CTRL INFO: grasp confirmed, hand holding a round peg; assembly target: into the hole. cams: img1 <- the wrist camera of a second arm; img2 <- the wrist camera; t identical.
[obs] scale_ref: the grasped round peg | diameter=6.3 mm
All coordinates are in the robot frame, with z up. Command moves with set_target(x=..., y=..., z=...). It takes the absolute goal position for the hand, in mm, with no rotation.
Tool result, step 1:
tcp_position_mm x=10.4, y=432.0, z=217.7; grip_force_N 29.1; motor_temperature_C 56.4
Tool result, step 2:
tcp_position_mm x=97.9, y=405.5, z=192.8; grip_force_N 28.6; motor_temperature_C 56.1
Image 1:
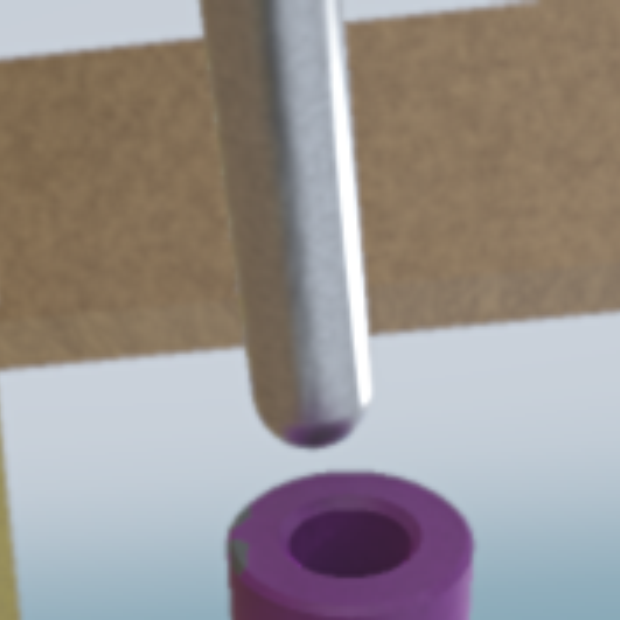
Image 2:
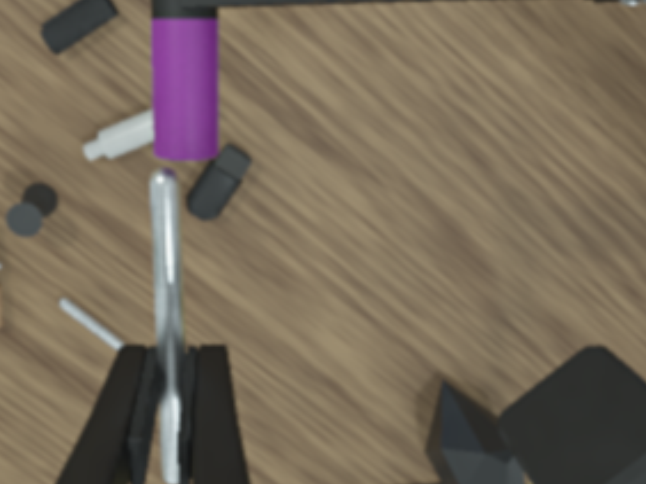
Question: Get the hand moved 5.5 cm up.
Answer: set_target(x=97.9, y=405.5, z=247.8)
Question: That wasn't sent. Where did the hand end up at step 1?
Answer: x=10.4, y=432.0, z=217.7
